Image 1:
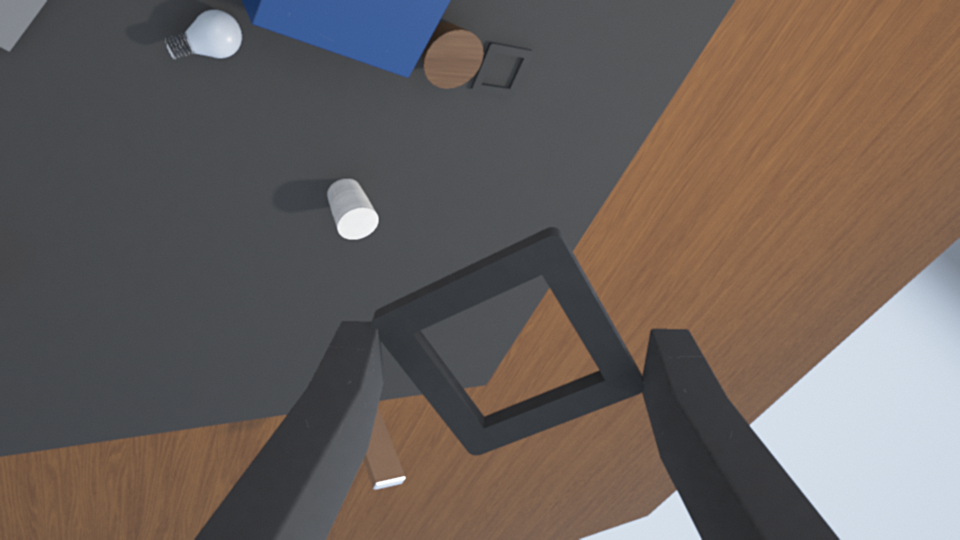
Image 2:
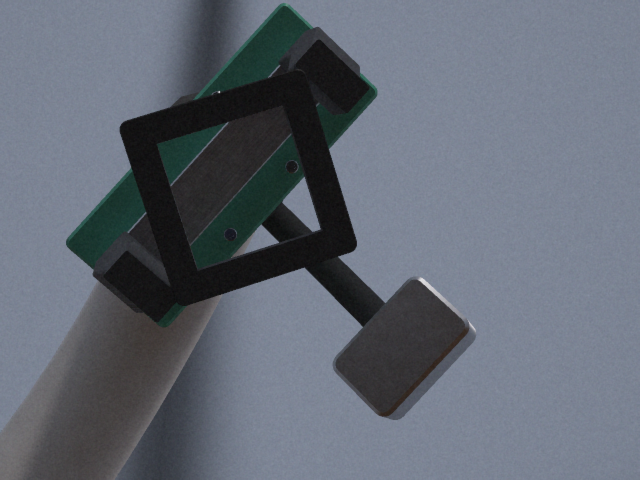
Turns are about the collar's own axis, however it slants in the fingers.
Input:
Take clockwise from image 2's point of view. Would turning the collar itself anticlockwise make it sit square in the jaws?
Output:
Yes

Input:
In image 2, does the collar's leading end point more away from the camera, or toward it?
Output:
Toward
